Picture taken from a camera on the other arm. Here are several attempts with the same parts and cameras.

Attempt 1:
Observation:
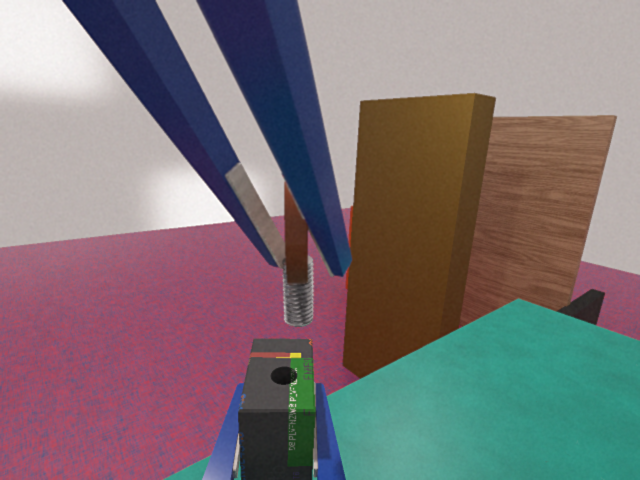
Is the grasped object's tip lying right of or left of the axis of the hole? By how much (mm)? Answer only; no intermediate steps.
4.0 mm right

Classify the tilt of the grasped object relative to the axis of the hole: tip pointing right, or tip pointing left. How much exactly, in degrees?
2° right

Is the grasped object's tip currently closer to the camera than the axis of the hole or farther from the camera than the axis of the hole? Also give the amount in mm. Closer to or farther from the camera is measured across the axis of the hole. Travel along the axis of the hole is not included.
9.5 mm closer

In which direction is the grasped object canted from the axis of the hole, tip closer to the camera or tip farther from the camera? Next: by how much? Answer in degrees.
1° farther

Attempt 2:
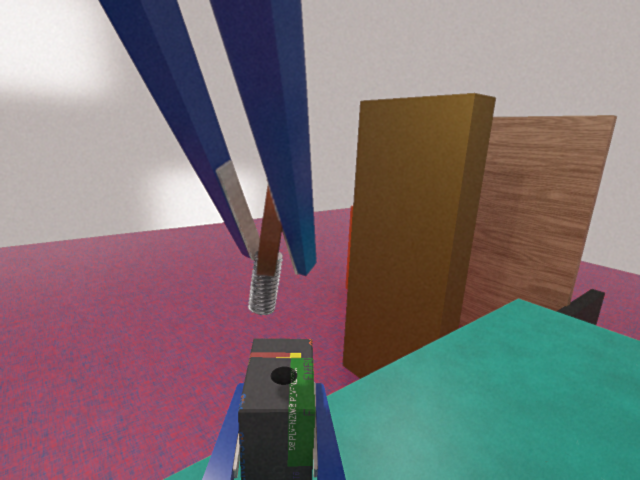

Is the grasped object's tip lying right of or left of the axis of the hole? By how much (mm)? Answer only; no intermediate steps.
6.8 mm left

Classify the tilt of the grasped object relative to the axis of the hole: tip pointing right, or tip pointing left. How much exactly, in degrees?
7° left

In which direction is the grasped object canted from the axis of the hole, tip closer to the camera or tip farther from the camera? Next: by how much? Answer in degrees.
2° farther

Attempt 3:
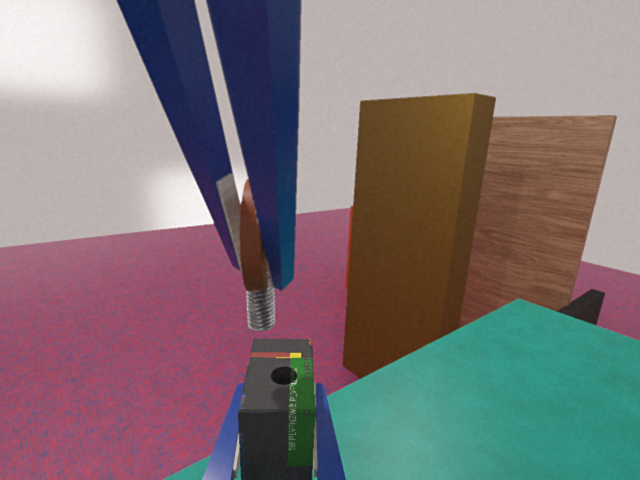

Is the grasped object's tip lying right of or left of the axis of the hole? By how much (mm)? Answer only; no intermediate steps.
6.7 mm left

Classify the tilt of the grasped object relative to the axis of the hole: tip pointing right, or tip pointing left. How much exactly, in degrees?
1° right

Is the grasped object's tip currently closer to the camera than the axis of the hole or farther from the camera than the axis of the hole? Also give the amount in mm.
2.4 mm closer

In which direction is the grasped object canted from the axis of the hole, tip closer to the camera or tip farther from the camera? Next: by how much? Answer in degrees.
1° closer

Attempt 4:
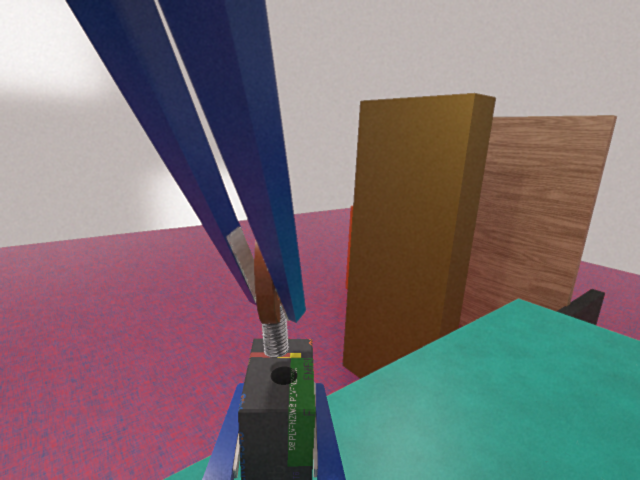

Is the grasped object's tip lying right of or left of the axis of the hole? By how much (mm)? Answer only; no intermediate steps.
2.5 mm left

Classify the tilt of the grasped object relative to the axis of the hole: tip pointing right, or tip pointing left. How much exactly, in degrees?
4° right

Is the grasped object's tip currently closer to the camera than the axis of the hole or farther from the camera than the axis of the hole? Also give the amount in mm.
4.8 mm farther

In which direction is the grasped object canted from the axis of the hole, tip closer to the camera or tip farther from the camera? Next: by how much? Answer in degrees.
2° closer

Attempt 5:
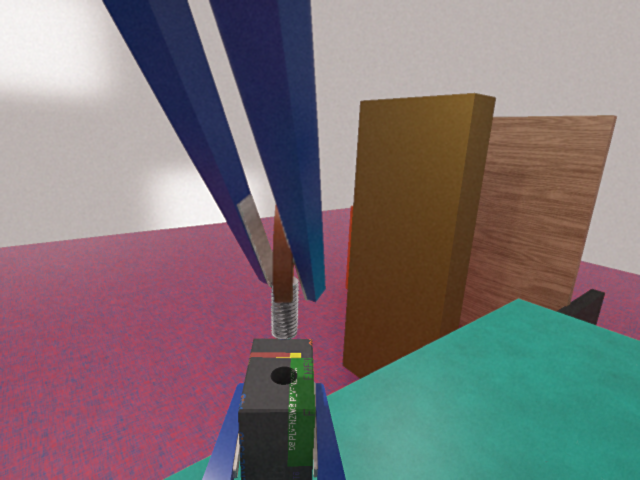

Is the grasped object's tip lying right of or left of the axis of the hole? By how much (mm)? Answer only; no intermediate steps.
0.0 mm

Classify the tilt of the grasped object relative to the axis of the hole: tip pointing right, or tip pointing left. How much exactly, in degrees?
0°

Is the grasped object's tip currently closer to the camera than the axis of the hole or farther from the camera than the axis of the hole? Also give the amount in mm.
0.0 mm

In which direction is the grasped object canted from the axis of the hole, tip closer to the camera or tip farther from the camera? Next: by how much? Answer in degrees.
0°

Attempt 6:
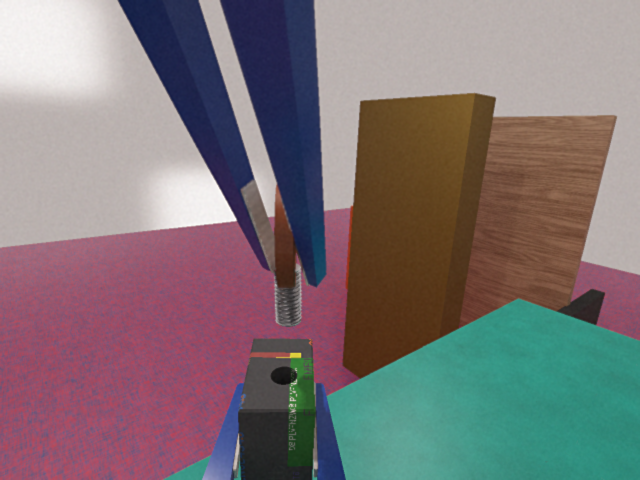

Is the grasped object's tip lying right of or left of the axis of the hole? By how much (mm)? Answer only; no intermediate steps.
1.2 mm right

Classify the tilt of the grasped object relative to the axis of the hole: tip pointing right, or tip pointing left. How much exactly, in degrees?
2° right

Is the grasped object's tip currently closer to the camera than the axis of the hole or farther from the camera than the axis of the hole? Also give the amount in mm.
1.6 mm farther

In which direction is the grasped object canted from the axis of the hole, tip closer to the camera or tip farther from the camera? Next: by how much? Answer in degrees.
1° closer

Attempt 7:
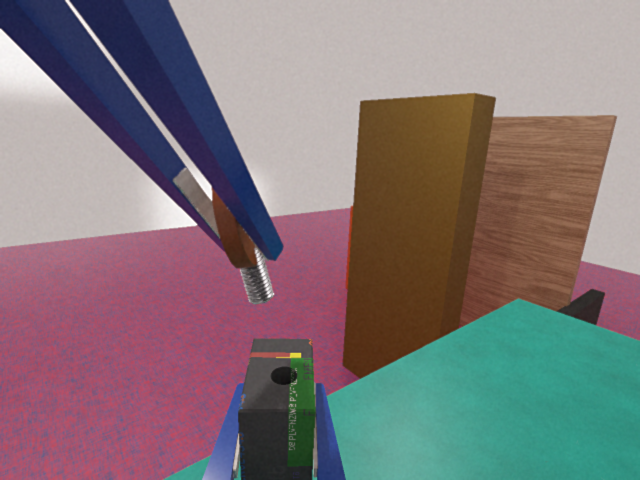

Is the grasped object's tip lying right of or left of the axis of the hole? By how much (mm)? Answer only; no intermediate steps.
7.0 mm left

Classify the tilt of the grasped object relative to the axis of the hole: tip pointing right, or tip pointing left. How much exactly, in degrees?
13° right

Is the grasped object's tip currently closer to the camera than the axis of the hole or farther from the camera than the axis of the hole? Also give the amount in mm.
6.7 mm farther

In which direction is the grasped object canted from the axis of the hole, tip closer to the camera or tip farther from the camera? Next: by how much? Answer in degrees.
2° farther

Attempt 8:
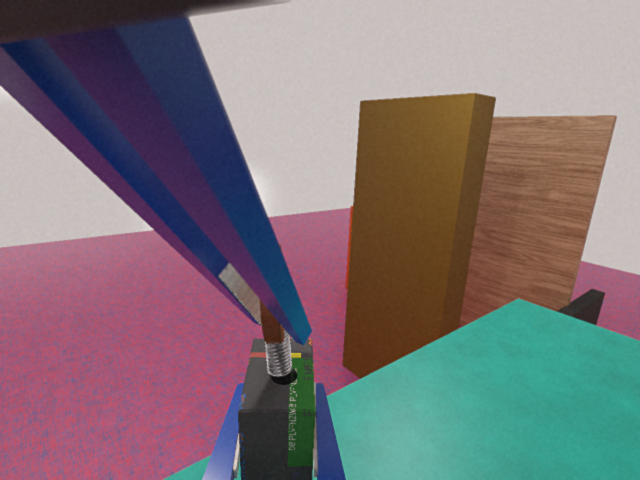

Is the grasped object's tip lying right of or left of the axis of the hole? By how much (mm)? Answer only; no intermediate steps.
1.4 mm left

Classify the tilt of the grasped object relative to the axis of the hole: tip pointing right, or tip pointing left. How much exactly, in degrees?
4° right

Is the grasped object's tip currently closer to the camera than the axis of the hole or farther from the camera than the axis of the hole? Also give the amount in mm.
2.2 mm farther

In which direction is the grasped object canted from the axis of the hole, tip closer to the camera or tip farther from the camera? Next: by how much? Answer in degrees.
3° closer
